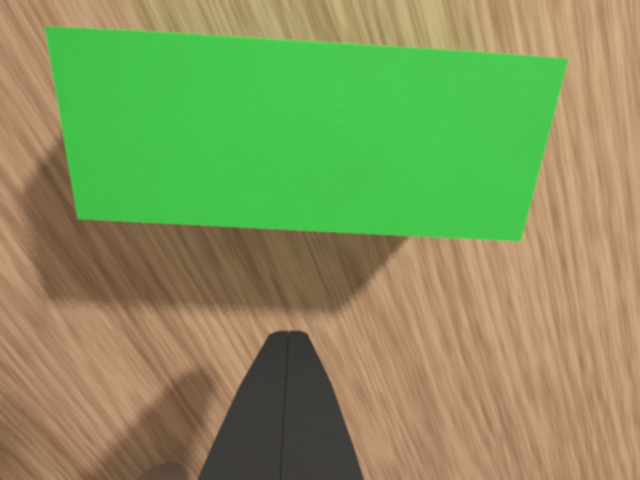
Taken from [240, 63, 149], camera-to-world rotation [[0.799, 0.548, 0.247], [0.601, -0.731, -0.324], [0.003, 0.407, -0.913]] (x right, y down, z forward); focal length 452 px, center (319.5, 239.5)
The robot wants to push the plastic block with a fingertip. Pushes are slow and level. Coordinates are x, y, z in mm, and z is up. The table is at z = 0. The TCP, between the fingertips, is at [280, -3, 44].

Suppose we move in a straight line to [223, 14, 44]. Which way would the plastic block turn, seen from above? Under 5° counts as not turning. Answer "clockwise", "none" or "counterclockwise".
clockwise

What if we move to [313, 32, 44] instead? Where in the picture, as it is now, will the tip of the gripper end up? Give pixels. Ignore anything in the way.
[463, 313]

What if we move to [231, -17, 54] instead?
[90, 300]

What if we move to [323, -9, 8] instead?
[377, 346]

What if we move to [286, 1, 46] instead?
[315, 343]
